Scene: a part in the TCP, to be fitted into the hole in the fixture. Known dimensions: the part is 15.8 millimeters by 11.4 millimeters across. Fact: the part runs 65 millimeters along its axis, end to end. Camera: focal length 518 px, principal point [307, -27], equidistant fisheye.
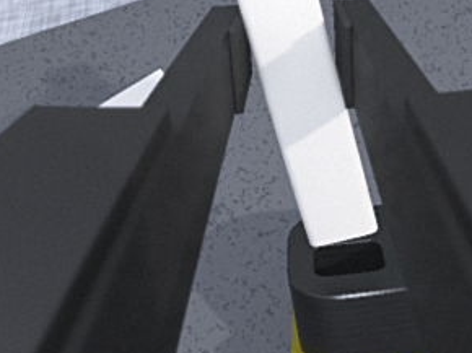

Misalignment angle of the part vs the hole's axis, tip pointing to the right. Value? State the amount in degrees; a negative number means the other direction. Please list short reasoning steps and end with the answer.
Tip at [342, 227]
50 mm back along its center line: [286, 26]
If it were straight, that would be at [322, 22]
The difference has a component of 37.1 px to the left
At about 4.85 px/mm, that's 37.1 / 4.85 = 7.6 mm
Its tail end leans asin(7.6 / 50) = 9° that way, so its tip points to the right
Final answer: 9

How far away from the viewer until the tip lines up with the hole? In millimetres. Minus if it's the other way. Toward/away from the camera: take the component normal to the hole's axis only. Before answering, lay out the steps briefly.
Tip at [342, 227], hole at [348, 257]
Gap along the axis ≈ 12.4 mm
Pushed straight in, it lands at [346, 266]
Its miss has a component of 8.8 px toward the viewer
Scale that way ≈ 2.43 px/mm
Offset = 8.8 / 2.43 = 3.6 mm
Final answer: 3.6

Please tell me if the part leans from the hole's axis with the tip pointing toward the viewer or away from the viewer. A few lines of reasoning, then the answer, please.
If it were straight, the part would be seen about 55° from end-on
It's seen about 58° from end-on
Its tail end leans 58 - 55 = 3° away from the viewer, so its tip points toward the viewer
Final answer: Toward
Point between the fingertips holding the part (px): [292, 36]
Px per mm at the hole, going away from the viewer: 2.4
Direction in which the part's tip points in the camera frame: [0.25, 0.97, 0.06]
